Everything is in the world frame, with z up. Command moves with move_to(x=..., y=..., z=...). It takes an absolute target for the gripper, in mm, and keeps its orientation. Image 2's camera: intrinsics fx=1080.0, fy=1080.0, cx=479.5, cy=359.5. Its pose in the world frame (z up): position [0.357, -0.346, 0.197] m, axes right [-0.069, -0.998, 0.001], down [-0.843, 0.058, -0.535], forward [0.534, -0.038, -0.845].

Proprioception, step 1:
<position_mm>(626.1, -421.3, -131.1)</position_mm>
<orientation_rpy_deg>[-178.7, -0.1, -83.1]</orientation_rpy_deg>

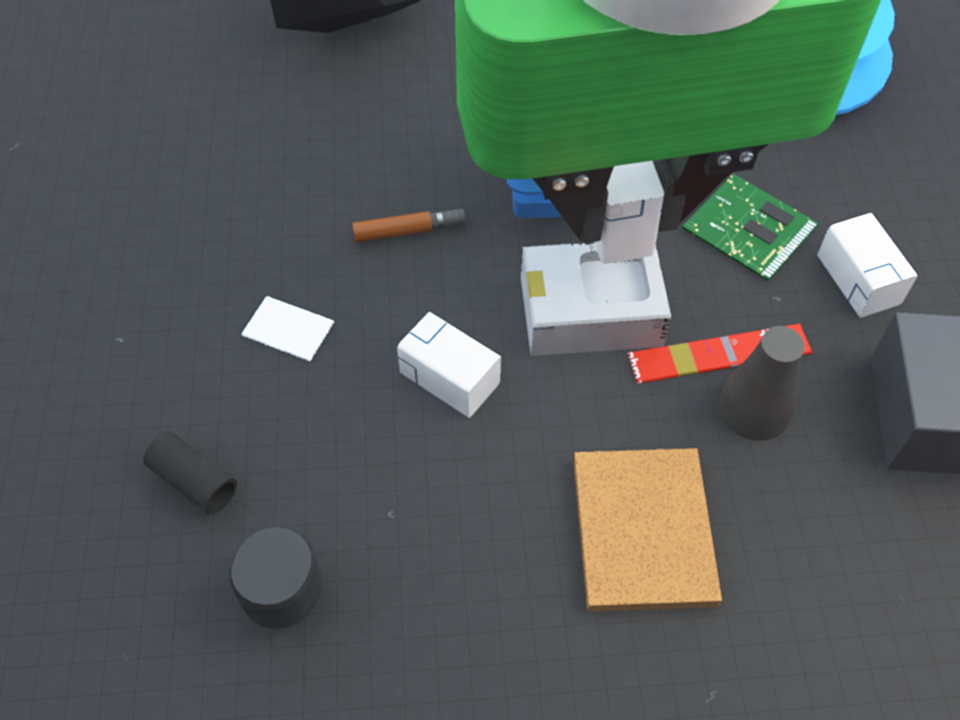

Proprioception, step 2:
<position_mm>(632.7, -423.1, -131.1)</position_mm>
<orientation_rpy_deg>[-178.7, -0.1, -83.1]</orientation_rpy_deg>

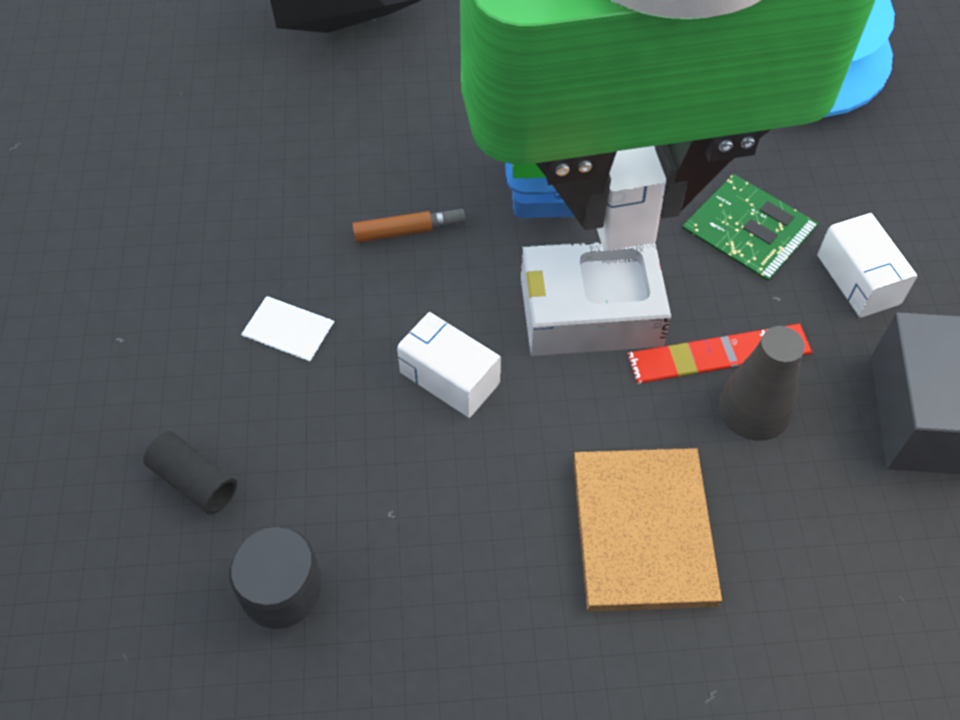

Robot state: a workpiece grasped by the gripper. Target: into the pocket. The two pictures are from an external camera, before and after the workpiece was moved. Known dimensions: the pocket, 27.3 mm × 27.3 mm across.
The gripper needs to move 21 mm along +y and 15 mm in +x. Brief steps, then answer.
Now at (632.7, -423.1, -131.1)
Move by (15.0, 21.0, 0.0)
x: 632.7 + 15.0 = 647.7
y: -423.1 + 21.0 = -402.1
z: -131.1 + 0.0 = -131.1
So: move_to(x=647.7, y=-402.1, z=-131.1)
